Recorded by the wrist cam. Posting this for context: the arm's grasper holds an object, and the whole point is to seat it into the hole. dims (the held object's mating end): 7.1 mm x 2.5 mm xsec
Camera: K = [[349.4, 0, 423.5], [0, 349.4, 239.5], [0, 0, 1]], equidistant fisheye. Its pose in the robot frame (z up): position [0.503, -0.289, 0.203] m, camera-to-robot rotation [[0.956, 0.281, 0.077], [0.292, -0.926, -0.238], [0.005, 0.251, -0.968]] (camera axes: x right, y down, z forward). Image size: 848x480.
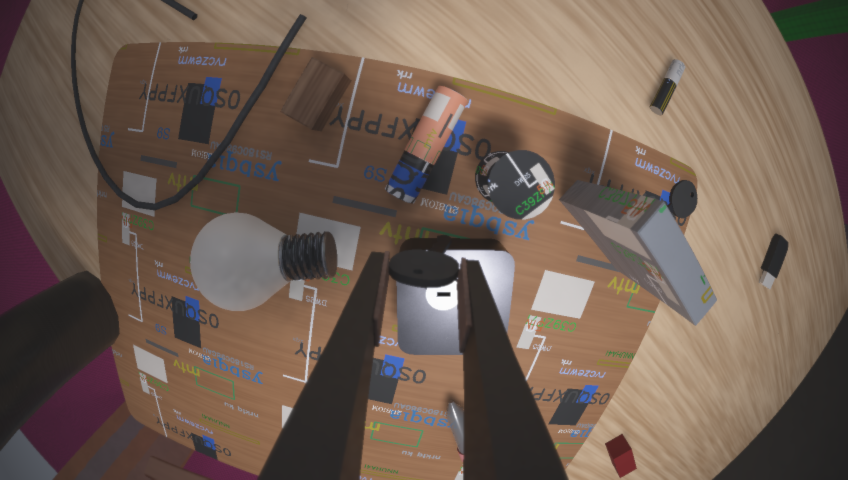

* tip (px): (445, 237)
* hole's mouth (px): (443, 294)
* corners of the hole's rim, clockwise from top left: (436, 291), (450, 291), (450, 296), (436, 296)
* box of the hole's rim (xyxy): [436, 291, 450, 296]
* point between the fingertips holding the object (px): (423, 268)
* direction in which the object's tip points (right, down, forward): [0.28, -0.32, 0.90]
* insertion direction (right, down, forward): [0.00, -0.25, 0.97]
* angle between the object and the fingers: 23°
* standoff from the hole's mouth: 9.1 mm
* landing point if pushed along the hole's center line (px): (444, 233)
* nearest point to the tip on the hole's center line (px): (444, 301)

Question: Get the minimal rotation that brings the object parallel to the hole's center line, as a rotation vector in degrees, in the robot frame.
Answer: [-9, 14, 0]

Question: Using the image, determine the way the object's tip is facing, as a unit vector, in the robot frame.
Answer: [0.25, 0.16, -0.95]

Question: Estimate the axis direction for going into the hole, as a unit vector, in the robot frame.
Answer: [0.00, 0.00, -1.00]

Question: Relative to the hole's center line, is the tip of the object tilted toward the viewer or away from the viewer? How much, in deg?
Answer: toward, 2°

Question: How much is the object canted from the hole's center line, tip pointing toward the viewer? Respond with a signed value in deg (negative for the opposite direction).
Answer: 2

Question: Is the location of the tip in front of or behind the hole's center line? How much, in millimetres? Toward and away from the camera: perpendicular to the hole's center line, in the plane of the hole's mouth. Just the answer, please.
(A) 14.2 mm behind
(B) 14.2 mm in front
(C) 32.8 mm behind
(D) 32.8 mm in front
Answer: D

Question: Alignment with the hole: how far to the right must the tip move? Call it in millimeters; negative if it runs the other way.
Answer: -6.3

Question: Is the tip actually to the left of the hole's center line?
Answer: no

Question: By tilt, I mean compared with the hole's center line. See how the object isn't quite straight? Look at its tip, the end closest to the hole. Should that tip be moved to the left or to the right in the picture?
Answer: Left
